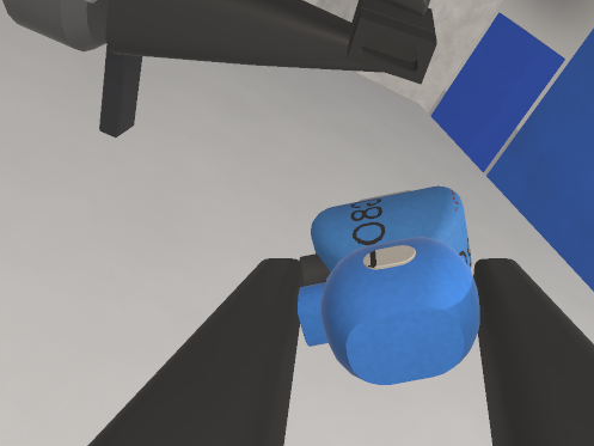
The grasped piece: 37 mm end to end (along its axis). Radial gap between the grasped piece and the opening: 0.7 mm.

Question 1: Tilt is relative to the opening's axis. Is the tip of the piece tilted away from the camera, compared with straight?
Yes
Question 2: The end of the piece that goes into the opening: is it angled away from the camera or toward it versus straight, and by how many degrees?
Away from the camera, 9°
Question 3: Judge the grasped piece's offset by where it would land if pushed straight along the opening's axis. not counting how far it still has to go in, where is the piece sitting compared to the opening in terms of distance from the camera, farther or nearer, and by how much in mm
farther, 2 mm
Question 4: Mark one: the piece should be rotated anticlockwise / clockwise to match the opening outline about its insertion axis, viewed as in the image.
clockwise
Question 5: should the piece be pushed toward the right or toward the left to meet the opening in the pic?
toward the right
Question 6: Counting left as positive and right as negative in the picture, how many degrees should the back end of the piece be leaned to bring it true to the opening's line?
3°
